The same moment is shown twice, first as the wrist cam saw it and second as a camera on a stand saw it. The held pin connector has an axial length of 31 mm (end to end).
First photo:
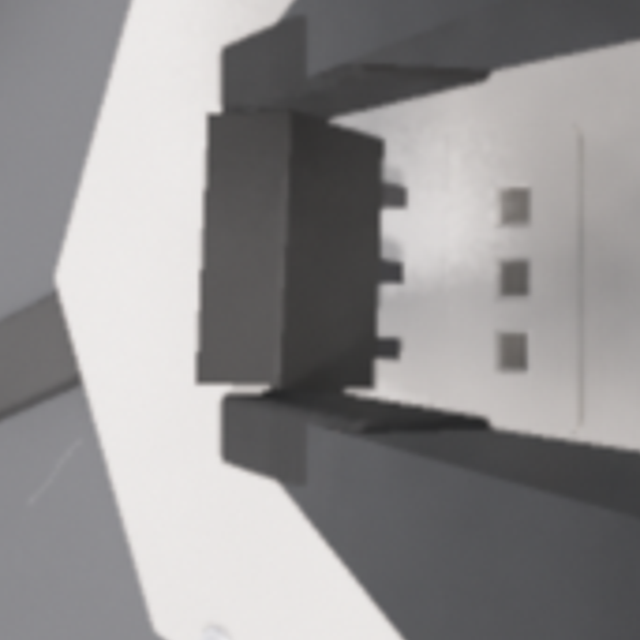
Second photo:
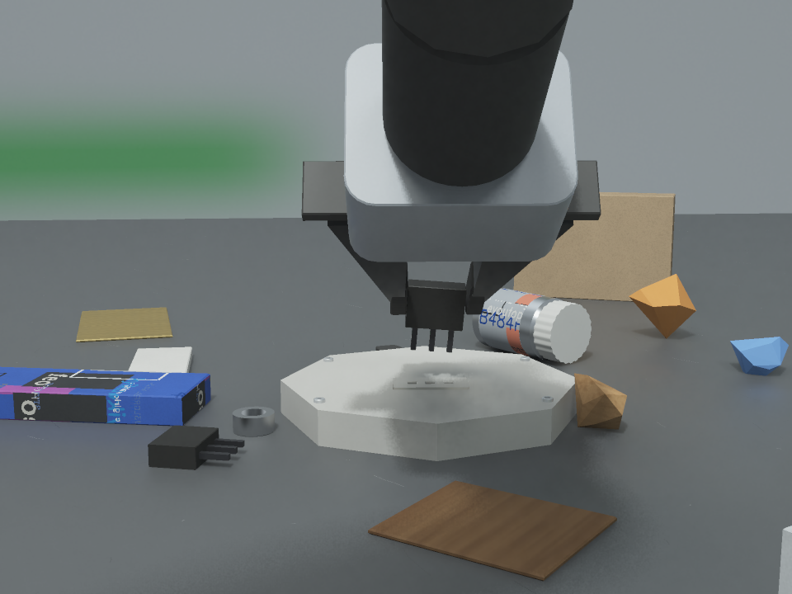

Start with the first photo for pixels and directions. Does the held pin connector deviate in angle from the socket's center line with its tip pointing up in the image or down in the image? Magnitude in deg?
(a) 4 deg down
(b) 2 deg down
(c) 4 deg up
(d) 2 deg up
a

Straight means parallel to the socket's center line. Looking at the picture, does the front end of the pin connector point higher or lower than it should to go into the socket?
lower

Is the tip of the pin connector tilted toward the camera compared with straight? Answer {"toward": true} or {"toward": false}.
{"toward": false}

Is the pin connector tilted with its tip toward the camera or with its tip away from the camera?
It's tilted 10° with its tip away from the camera.

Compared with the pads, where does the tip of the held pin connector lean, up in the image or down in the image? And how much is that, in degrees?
Down, 4 deg

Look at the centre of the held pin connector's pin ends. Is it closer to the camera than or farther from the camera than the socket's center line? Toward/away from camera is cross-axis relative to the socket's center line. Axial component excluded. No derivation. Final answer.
Farther
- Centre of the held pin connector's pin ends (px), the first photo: [394, 273]
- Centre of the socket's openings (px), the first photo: [512, 278]
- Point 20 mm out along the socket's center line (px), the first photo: [404, 278]
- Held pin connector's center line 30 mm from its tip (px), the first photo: [246, 248]
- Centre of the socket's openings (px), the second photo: [430, 382]
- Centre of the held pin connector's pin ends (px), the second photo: [431, 350]
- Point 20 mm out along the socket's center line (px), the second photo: [430, 337]
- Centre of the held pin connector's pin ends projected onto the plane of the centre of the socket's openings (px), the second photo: [431, 378]
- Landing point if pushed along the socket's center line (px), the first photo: [463, 273]

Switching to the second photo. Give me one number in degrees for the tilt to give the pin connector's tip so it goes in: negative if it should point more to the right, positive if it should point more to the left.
-5°
